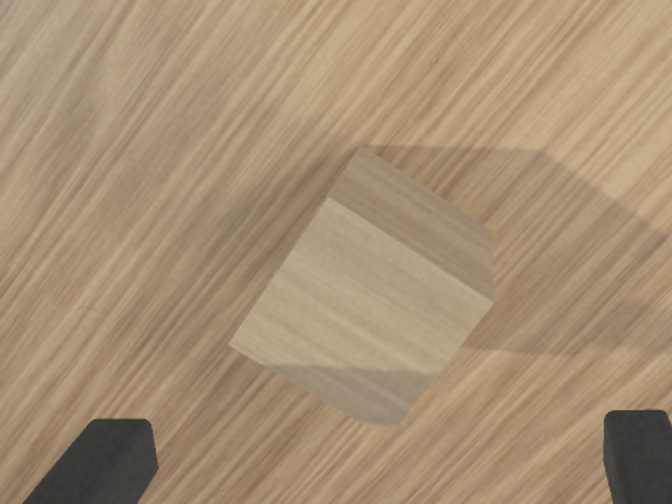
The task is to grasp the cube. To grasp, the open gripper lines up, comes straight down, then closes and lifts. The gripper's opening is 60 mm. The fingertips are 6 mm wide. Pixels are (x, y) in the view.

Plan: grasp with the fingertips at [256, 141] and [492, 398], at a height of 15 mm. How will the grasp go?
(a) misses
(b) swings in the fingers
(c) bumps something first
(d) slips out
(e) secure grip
e
